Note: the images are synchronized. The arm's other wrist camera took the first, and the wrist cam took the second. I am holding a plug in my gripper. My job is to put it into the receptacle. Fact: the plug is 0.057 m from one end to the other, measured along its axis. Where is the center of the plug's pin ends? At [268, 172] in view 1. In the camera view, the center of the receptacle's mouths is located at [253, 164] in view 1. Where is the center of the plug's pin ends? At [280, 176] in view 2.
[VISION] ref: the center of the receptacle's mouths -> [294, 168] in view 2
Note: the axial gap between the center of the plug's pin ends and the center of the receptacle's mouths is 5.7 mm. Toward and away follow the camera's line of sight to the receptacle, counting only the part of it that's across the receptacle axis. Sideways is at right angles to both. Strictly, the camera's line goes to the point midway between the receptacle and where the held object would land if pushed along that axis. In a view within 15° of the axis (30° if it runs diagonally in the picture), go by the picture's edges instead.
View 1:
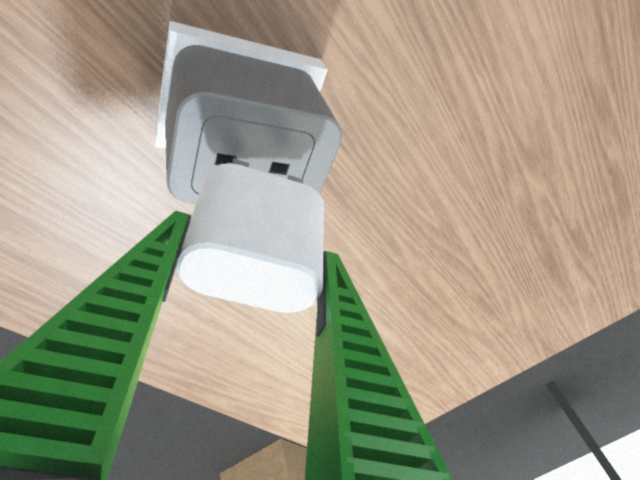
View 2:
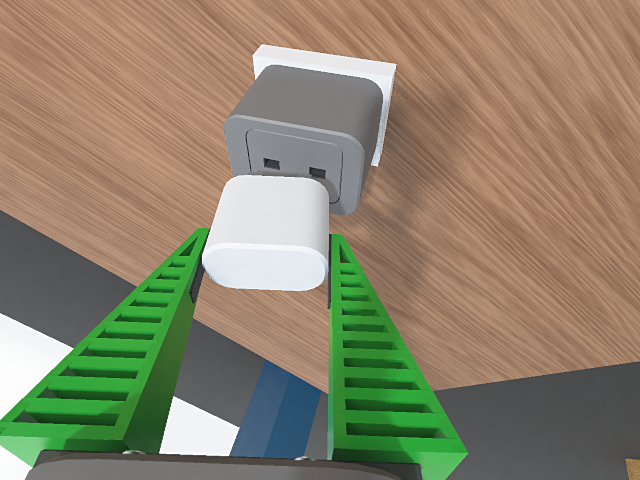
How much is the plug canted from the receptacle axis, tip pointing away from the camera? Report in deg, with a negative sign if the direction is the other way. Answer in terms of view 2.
11

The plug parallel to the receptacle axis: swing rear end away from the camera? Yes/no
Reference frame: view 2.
yes

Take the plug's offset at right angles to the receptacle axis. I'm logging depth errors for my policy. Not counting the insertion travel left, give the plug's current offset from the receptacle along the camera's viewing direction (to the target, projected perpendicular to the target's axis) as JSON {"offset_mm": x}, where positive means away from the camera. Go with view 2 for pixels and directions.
{"offset_mm": 2.7}

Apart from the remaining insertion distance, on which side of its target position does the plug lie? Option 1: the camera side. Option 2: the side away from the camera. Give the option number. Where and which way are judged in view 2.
2

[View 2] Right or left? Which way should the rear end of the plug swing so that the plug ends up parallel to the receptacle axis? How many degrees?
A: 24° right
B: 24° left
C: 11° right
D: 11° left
D

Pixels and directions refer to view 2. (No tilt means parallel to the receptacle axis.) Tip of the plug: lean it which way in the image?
Right
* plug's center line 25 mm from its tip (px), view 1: [261, 213]
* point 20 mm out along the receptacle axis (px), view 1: [261, 194]
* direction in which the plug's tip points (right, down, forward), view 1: [0.02, -0.70, 0.72]
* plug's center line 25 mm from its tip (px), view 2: [274, 211]
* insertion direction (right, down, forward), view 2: [0.27, -0.74, 0.62]
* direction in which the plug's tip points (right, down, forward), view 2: [0.02, -0.70, 0.72]
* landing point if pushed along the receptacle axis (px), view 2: [284, 168]
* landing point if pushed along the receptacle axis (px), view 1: [265, 164]

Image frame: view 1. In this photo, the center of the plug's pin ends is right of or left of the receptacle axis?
right

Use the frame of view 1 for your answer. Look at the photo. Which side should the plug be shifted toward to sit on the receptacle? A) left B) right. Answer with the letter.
A

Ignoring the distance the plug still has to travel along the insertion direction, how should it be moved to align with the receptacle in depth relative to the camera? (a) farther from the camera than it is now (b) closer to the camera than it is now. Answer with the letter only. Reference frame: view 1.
b

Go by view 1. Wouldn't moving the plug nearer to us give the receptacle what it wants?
Yes
